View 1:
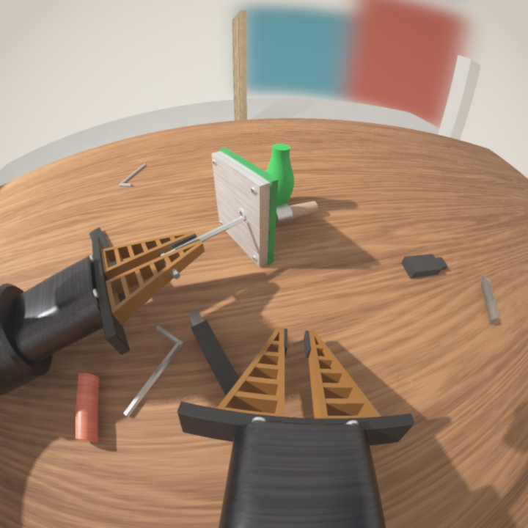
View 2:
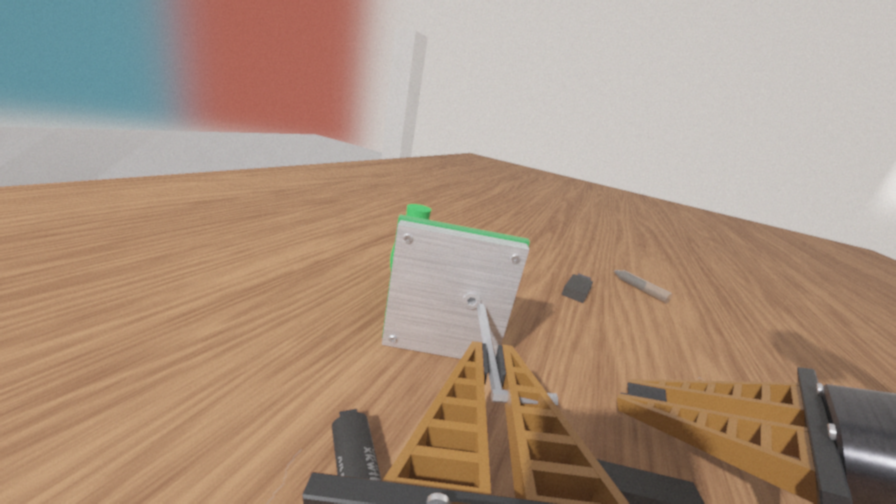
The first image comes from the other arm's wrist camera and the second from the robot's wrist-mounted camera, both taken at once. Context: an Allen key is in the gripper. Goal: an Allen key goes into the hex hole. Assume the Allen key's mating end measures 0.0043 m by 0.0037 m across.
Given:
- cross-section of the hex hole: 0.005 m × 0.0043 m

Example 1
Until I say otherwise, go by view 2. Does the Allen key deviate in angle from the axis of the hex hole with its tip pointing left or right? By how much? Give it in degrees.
left, 3°

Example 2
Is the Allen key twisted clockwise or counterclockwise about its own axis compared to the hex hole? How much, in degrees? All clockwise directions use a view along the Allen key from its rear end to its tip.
Unclear from this view: somewhere between 0° and 32° counterclockwise. I'd look again from closer, or from another side.

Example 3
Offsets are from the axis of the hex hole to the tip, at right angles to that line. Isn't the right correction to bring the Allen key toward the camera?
Yes

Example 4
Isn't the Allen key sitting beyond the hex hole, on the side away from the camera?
Yes

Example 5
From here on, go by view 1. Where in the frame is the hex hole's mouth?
(241, 214)

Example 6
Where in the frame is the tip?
(241, 219)

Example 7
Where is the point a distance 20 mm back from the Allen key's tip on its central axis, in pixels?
(216, 231)

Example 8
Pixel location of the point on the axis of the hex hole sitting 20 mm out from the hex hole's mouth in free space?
(216, 224)

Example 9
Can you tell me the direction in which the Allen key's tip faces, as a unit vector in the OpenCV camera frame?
[0.78, -0.46, 0.43]

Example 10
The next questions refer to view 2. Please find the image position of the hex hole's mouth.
(471, 301)

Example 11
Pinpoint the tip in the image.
(480, 306)

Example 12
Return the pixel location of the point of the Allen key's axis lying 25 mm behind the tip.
(486, 336)

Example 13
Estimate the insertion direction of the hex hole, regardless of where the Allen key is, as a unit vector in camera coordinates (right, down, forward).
[0.04, -0.38, 0.93]

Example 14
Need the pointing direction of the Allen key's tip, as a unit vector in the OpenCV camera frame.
[-0.01, -0.38, 0.92]

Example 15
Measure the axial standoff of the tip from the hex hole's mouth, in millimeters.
2.8 mm

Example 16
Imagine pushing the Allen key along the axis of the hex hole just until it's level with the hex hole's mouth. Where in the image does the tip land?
(480, 303)

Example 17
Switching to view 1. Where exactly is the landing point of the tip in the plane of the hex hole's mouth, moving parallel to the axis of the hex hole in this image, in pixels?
(244, 218)

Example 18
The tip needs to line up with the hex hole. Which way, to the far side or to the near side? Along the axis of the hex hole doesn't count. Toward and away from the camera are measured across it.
far side

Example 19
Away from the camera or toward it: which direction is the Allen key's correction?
Away from the camera.
